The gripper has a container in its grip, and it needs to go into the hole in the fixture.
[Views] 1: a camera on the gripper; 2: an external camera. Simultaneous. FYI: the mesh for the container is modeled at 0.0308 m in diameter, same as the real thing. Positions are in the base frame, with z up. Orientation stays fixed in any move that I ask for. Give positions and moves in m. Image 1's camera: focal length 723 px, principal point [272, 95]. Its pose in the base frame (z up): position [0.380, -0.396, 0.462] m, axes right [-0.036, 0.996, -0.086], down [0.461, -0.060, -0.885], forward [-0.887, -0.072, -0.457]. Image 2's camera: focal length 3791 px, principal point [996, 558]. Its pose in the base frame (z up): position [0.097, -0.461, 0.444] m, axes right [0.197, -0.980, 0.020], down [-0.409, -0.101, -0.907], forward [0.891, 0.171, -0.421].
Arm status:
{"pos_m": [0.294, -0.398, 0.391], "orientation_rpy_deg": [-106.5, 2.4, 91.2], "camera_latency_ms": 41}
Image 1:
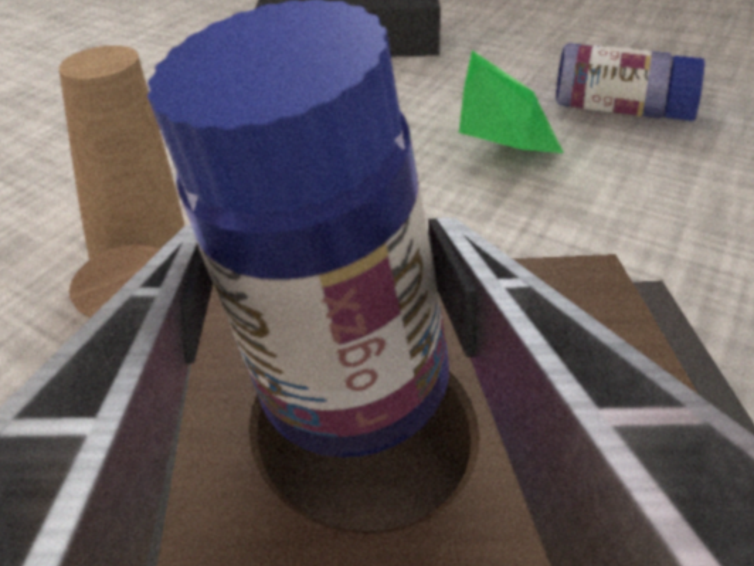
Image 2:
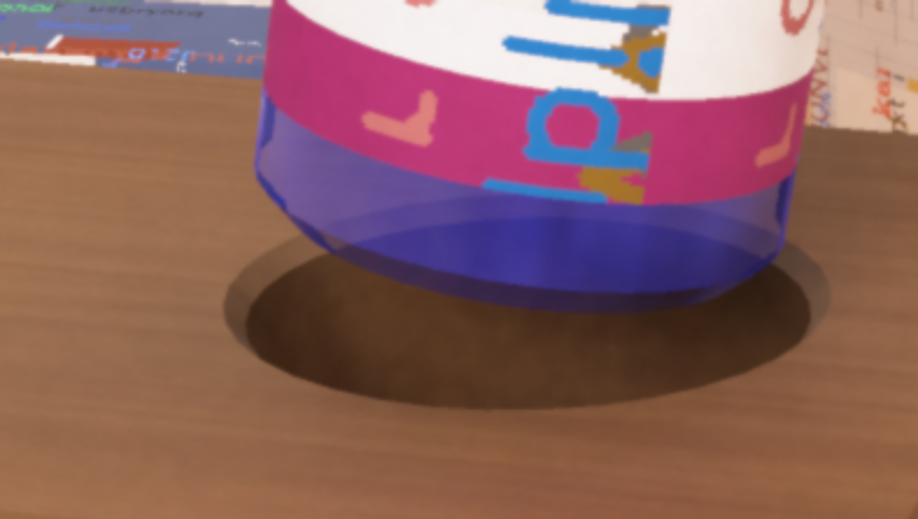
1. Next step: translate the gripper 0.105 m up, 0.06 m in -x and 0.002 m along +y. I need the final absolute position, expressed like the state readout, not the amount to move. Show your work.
Now at [0.294, -0.398, 0.391]
Move by [-0.060, 0.002, 0.105]
x: 0.294 - 0.060 = 0.234
y: -0.398 + 0.002 = -0.396
z: 0.391 + 0.105 = 0.496
=> [0.234, -0.396, 0.496]
